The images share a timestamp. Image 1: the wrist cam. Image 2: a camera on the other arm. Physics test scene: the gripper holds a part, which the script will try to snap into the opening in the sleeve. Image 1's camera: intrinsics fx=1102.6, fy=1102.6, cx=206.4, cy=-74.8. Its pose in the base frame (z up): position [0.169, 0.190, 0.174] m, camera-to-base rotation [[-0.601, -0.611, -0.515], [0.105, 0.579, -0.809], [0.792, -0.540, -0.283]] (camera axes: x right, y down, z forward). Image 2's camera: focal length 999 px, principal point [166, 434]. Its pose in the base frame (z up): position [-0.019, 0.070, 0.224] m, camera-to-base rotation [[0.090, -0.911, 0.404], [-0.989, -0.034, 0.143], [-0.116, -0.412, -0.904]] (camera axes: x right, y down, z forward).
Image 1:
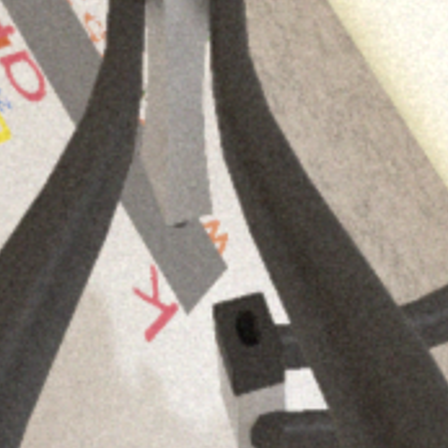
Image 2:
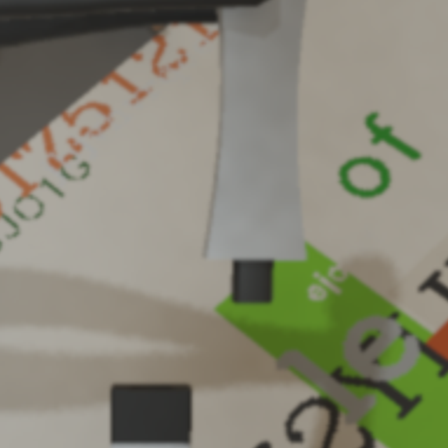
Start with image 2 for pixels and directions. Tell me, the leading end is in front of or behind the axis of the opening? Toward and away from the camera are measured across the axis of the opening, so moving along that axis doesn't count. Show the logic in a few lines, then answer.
Image 2: leading end at [251, 302], opening at [151, 386]
Image 1: leading end at [176, 213], opening at [247, 328]
Let g be the gap along the axis, d the offset away from image 2's camera, and s the offset to the right in image 2
s ≈ 14.1 mm
In image 2 it looks 12.4 mm out along the axis: 0.99 g + 0.11 d - 0.01 s = 12.4
In image 1 it looks -9.5 mm across the axis (right is positive): -0.98 d - 0.18 s = -9.5
Solving: g = 11.9 mm, d = 7.1 mm
Final answer: behind
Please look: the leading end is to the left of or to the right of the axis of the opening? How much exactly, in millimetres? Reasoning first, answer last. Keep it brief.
Leading end at [251, 302], opening at [151, 386]
Gap along the axis ≈ 11.7 mm
Pushed straight in, it lands at [249, 382]
Its miss has a component of 98.2 px to the right
Scale that way ≈ 6.94 px/mm
Offset = 98.2 / 6.94 = 14.1 mm
Final answer: right, 14.1 mm
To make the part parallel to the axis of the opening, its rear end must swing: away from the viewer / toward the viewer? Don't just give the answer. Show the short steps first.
If it were straight, the part would be seen about 88° from end-on
It's seen about 84° from end-on
Its rear end leans 88 - 84 = 4° toward the viewer, so its leading end points away from the viewer
Final answer: away
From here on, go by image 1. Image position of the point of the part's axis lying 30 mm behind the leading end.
[174, 65]
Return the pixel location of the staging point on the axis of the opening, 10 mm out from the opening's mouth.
[244, 286]
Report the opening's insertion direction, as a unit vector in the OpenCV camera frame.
[0.07, 0.81, 0.59]
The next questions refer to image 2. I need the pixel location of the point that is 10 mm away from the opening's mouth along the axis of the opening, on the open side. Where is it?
[152, 315]
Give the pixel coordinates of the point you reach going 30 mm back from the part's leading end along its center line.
[258, 85]
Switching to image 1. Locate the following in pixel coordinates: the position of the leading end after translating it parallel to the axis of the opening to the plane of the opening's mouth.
[182, 261]
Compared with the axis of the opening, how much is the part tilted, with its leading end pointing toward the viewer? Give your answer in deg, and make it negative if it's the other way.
1
